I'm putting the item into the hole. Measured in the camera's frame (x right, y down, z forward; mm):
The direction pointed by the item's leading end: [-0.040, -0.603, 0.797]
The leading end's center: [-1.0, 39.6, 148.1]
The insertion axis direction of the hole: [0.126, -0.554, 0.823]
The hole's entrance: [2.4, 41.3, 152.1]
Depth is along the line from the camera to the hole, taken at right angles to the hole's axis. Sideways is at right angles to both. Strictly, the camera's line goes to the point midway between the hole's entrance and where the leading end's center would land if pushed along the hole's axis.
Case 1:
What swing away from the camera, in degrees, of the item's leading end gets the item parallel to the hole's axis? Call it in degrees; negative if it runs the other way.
+2

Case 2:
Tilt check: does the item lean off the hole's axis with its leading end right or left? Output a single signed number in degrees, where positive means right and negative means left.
-10

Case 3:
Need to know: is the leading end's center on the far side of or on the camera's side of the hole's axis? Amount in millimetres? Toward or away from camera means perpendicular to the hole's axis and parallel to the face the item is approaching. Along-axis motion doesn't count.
Camera's side, 3.3 mm

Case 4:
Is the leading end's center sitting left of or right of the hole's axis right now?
Left
